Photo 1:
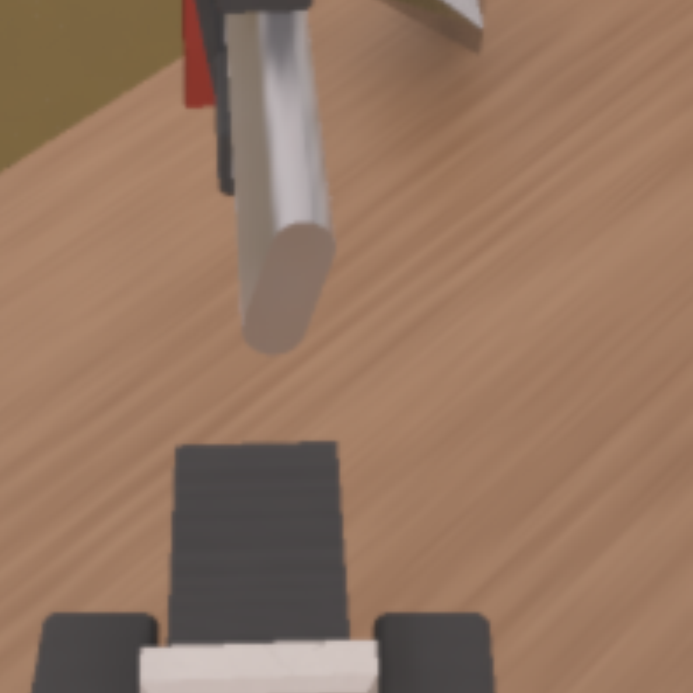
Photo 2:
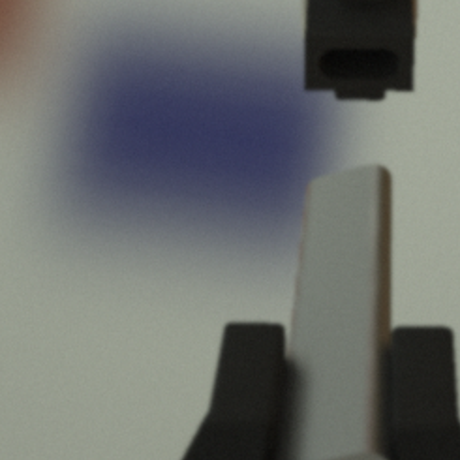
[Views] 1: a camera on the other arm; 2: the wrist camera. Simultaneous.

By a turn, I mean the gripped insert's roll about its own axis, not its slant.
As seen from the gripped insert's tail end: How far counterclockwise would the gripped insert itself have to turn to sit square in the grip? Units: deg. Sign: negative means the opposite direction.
-18
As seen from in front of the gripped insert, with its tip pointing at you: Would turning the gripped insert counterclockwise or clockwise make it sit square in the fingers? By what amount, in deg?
18° counterclockwise
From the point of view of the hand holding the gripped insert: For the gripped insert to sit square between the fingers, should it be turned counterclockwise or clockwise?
clockwise
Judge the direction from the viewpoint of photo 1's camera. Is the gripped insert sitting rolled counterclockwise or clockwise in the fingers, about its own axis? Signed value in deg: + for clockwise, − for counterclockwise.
18
